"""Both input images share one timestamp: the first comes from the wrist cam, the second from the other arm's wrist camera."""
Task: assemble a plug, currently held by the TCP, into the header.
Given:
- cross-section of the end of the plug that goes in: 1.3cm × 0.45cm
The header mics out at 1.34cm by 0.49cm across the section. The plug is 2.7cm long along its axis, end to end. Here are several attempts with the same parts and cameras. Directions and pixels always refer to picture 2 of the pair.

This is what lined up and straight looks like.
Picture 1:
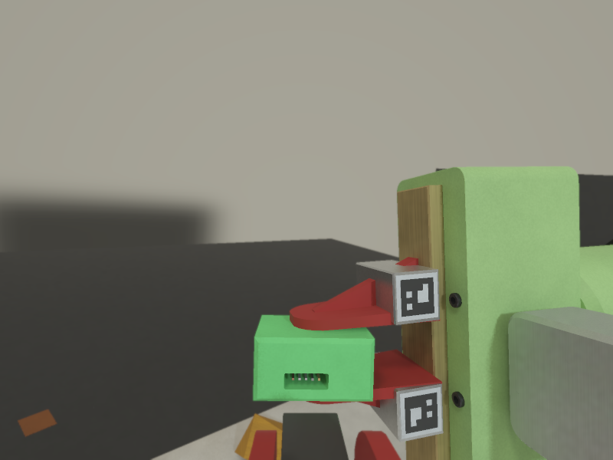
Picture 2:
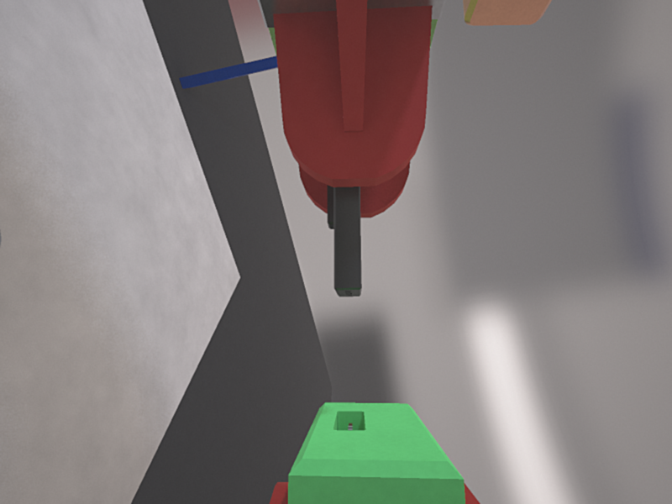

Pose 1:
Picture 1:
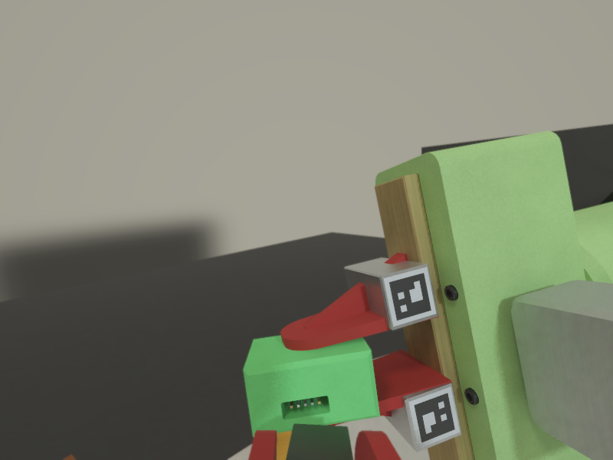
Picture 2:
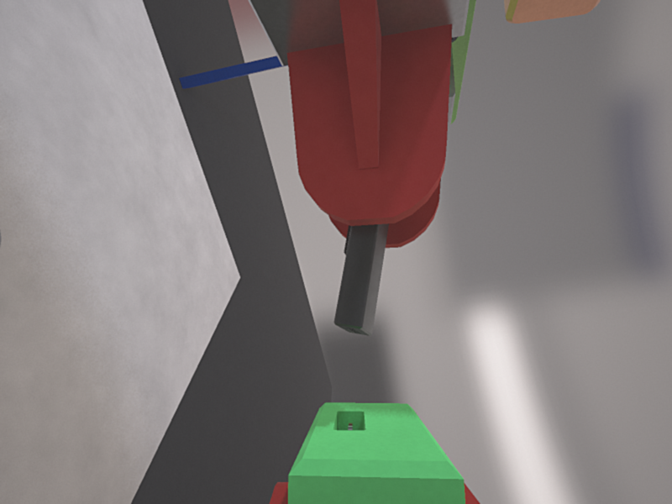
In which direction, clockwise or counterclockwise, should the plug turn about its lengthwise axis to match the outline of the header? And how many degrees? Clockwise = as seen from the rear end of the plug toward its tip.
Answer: Counterclockwise, 9.5°
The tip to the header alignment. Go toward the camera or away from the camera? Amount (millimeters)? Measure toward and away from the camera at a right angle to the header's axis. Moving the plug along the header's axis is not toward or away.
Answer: Away, 3.1 mm
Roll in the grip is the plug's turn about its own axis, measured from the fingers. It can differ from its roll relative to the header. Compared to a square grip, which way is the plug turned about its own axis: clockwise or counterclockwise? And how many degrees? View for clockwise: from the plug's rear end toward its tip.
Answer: Clockwise, 0.5°
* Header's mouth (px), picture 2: (350,419)
